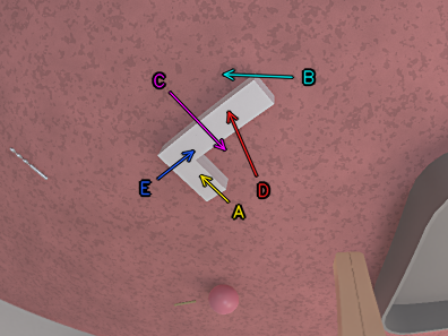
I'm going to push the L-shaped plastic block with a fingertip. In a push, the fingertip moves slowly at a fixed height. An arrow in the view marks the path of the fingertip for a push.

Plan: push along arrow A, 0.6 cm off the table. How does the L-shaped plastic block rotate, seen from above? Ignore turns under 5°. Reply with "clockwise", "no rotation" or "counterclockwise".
clockwise
